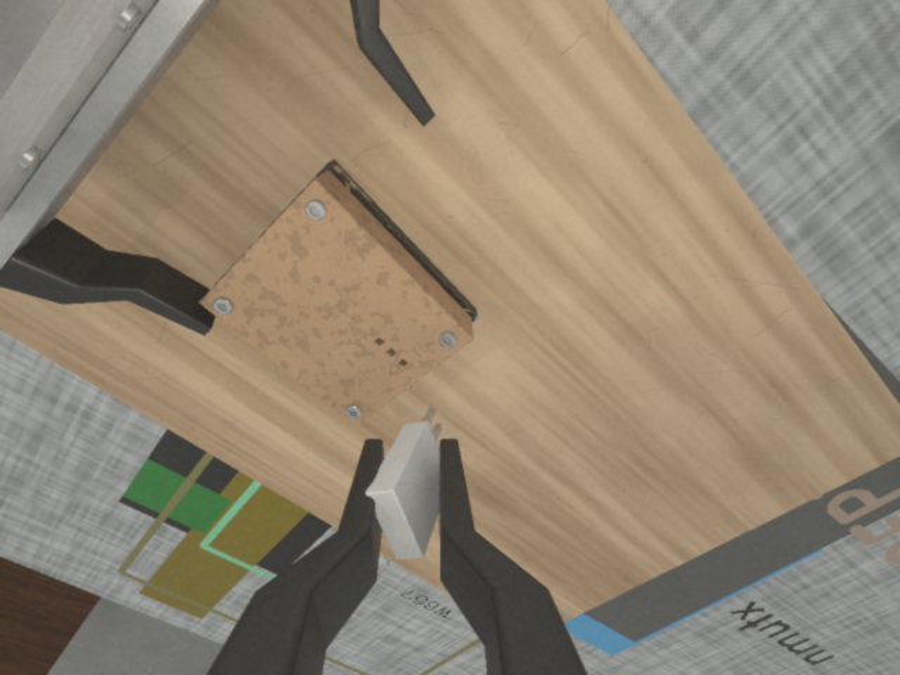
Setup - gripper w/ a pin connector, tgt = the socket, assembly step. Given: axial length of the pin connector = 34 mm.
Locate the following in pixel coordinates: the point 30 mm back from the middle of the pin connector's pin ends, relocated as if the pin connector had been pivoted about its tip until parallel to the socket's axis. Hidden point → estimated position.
(434, 528)

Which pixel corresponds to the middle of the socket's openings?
(391, 352)

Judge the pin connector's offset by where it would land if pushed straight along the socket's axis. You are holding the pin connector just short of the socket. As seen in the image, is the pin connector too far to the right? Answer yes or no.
Yes

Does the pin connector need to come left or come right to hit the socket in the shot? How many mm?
Left, 16.1 mm

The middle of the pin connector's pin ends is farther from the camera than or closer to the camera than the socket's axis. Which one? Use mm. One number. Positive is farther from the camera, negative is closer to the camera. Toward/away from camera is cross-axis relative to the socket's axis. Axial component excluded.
3.5

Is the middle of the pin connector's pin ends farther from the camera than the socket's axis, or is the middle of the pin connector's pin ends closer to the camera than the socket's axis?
farther

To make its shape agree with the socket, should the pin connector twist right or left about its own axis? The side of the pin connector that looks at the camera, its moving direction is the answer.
left

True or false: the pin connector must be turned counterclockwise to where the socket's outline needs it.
True

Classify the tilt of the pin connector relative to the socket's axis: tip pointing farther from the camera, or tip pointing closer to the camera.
farther

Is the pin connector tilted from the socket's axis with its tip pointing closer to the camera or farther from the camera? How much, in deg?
farther, 4°

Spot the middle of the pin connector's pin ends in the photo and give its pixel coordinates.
(439, 425)

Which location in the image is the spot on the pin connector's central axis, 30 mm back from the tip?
(400, 512)

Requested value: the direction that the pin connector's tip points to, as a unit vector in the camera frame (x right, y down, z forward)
[0.25, -0.35, 0.90]

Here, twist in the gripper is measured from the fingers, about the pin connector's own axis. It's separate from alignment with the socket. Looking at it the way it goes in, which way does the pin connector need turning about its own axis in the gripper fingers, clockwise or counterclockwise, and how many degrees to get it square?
20° clockwise

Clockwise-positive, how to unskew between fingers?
+20°

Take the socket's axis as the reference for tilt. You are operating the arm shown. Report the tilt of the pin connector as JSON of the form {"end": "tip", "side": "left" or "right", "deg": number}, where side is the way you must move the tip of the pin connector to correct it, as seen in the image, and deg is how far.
{"end": "tip", "side": "left", "deg": 14}

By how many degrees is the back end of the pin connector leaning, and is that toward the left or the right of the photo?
14°, toward the left.

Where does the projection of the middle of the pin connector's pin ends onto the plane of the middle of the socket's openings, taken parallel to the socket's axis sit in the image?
(441, 368)
